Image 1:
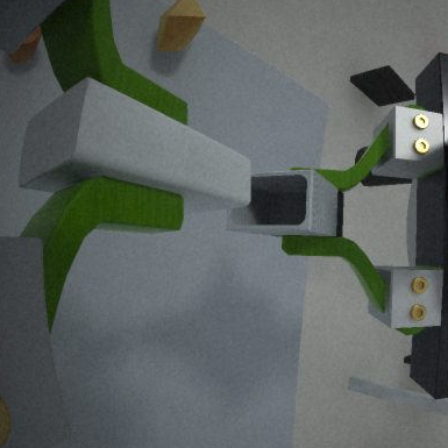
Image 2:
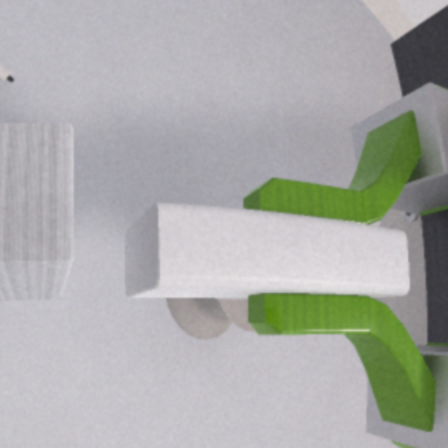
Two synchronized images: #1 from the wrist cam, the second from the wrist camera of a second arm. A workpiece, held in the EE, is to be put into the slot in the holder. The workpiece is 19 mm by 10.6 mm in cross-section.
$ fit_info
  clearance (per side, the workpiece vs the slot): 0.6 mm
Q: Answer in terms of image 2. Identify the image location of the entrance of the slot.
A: (66, 224)
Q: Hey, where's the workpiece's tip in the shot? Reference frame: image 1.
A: (214, 187)
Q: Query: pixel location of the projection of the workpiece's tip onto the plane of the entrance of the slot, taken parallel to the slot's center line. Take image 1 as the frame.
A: (237, 194)
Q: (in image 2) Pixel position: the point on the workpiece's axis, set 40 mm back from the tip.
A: (366, 267)
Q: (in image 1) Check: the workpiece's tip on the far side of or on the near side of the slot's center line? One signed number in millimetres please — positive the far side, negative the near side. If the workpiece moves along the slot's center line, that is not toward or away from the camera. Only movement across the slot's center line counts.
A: 8
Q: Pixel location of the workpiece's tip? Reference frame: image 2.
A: (138, 255)
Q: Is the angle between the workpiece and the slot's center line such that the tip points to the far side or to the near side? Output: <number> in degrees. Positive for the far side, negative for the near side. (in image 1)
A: -1.0
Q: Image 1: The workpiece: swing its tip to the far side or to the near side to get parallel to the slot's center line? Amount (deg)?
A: far side, 1.0°
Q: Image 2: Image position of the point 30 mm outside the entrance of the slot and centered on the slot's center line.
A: (292, 233)
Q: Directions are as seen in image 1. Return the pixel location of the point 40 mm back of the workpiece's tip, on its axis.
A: (52, 137)
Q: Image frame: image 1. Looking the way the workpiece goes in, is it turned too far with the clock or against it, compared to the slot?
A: Against it
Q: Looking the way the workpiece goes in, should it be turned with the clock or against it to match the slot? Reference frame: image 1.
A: With it
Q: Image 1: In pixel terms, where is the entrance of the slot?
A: (266, 200)
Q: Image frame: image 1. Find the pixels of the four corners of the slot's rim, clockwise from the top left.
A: (232, 178), (307, 174), (305, 225), (229, 225)
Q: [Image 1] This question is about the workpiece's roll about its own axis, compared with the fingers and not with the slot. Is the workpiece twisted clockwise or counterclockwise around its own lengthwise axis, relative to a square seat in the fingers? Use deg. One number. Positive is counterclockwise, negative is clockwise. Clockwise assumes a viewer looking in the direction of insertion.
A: 0.0
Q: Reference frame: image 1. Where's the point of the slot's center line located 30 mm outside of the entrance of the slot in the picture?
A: (186, 173)
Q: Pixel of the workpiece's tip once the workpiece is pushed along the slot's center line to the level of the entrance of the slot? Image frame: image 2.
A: (62, 255)
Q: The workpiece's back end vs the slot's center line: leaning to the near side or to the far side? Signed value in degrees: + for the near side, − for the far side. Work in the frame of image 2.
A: -0.9
